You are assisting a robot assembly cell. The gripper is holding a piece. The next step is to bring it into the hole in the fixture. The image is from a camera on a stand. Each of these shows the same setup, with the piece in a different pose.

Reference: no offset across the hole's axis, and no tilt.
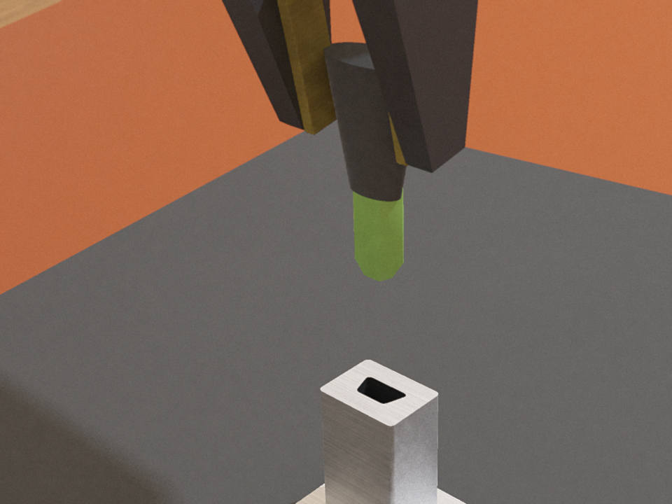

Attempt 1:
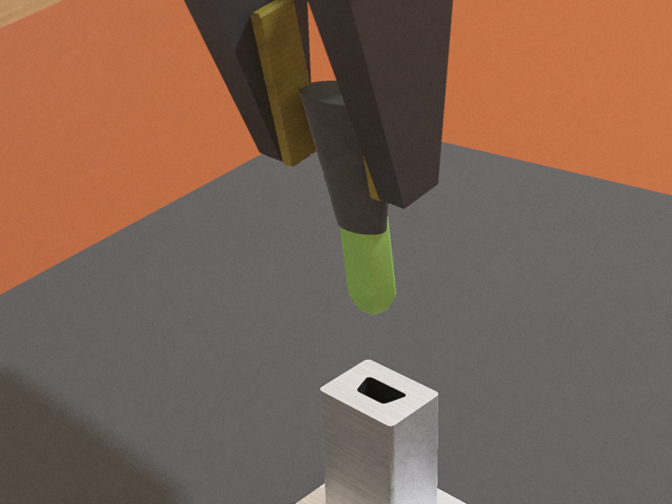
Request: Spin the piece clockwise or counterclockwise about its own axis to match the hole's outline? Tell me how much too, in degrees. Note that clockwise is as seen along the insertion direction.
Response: Counterclockwise, 2 deg

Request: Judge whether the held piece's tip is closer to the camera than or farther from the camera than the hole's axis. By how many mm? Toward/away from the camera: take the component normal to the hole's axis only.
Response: Closer, 1.9 mm

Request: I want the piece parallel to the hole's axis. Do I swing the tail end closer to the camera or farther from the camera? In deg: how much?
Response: Closer, 2 deg
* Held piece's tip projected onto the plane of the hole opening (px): [373, 397]
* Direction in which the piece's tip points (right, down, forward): [0.12, 0.90, 0.43]

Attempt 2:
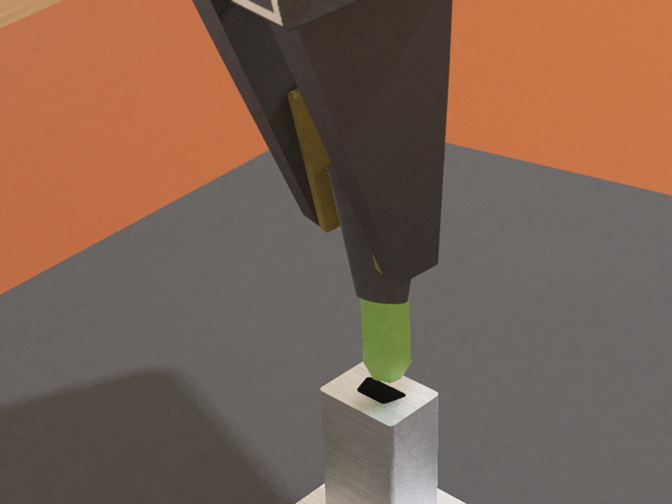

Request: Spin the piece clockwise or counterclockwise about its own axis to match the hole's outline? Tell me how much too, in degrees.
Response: Clockwise, 9 deg

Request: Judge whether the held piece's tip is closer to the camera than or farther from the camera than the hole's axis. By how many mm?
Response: Farther, 1.0 mm

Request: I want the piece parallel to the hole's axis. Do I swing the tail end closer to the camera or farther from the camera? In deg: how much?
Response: Closer, 8 deg
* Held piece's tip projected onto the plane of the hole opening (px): [385, 388]
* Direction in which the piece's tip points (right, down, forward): [0.05, 0.94, 0.34]

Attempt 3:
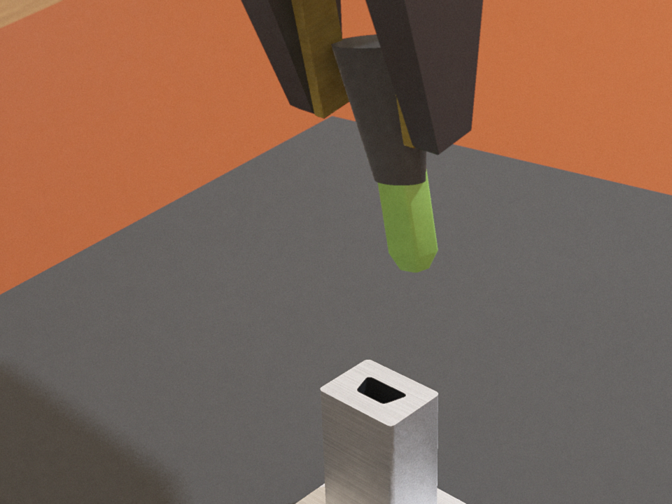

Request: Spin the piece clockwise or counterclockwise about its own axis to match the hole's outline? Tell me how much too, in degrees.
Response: 0 deg

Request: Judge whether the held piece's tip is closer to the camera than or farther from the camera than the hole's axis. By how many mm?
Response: Closer, 1.2 mm

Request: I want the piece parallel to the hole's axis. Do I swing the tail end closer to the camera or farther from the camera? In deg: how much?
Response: Closer, 8 deg
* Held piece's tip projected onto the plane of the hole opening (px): [413, 394]
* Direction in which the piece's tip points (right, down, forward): [0.16, 0.93, 0.33]

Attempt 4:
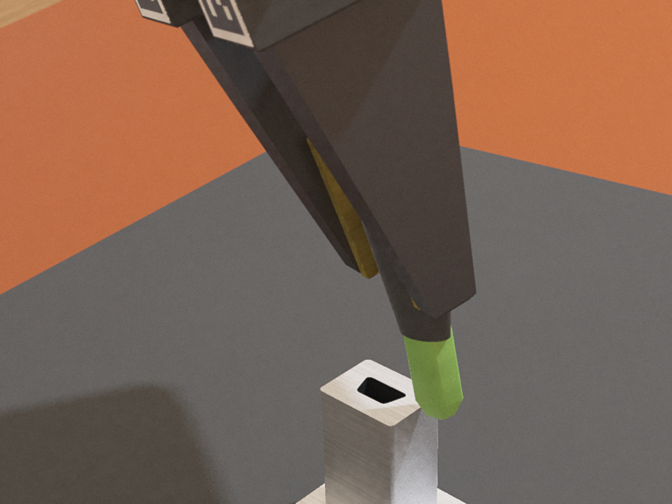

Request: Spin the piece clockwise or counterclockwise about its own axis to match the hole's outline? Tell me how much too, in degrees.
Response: 0 deg

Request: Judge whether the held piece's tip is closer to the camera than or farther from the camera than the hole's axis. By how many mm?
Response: Closer, 8.1 mm

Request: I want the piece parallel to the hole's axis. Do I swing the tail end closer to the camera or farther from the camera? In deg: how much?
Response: Closer, 6 deg
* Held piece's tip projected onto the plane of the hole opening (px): [439, 416]
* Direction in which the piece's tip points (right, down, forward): [0.18, 0.91, 0.36]
